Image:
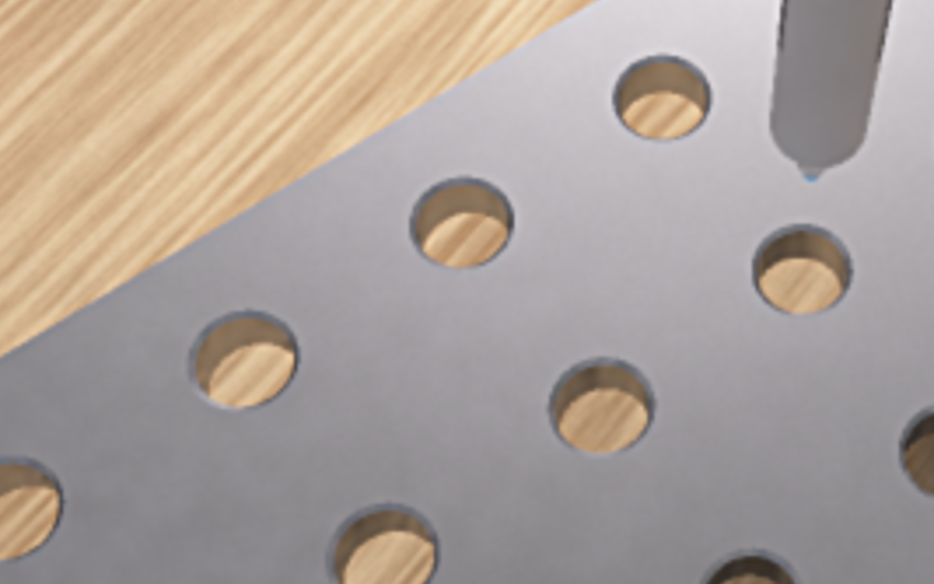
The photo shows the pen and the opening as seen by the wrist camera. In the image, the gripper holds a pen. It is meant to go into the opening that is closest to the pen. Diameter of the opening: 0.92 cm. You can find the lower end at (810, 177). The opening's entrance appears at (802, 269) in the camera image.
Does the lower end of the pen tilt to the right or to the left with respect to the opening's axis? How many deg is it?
1 deg left
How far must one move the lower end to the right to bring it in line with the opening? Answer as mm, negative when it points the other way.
+0.1
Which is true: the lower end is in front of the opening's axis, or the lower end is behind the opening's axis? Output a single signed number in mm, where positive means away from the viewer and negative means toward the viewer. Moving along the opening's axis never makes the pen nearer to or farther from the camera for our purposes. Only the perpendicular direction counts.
-4.2
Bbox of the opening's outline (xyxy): [757, 229, 846, 311]
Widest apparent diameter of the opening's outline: 89 px
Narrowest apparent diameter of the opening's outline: 81 px
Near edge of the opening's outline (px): (798, 310)
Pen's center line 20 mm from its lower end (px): (824, 83)
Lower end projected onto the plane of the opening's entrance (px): (797, 307)
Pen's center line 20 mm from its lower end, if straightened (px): (820, 74)
